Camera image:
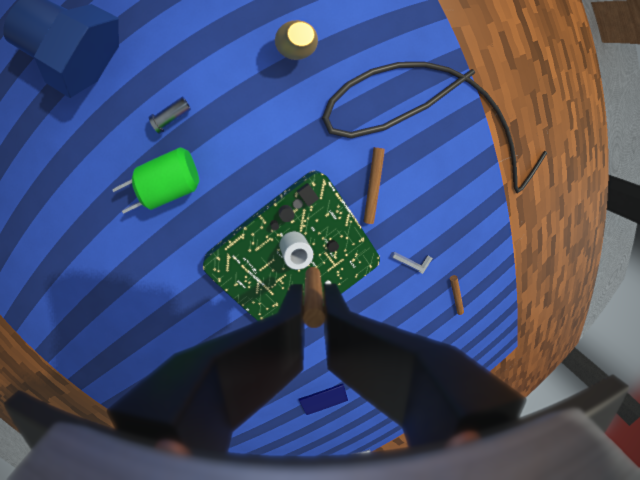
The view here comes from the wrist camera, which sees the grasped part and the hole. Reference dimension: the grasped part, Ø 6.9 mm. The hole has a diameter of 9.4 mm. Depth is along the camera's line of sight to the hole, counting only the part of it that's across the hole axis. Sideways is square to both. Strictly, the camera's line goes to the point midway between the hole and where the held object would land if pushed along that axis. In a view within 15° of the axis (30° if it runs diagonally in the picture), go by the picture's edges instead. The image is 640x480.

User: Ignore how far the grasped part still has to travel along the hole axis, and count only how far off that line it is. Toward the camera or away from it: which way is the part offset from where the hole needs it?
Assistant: Away
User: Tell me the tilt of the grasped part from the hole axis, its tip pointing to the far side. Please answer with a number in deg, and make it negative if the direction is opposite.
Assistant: 16.9
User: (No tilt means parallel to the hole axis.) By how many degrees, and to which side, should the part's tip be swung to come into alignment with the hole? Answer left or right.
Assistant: 7.8 degrees, left
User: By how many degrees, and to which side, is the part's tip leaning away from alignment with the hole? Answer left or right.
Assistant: 7.8 degrees, right
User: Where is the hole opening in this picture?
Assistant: [298, 256]
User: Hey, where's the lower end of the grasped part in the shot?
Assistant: [312, 273]
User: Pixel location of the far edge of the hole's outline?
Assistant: [302, 263]
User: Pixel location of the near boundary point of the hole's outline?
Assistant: [295, 249]
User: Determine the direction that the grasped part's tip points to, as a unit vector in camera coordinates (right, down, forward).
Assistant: [-0.03, -0.18, 0.98]
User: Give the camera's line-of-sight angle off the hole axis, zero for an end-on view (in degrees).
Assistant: 28.3°
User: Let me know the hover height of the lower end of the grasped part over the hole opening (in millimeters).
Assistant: 19.2 mm
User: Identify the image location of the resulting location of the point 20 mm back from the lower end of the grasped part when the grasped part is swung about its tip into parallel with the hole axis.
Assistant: [325, 296]
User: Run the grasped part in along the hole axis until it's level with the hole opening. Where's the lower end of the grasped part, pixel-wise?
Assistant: [303, 256]
